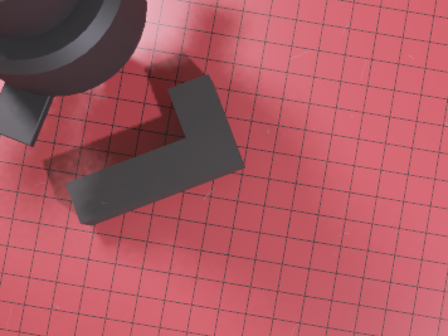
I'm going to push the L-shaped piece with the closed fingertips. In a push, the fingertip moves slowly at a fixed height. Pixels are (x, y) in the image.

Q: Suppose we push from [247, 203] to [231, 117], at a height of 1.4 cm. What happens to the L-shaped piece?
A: It slides, and turns counterclockwise by about 30° (seen from above).
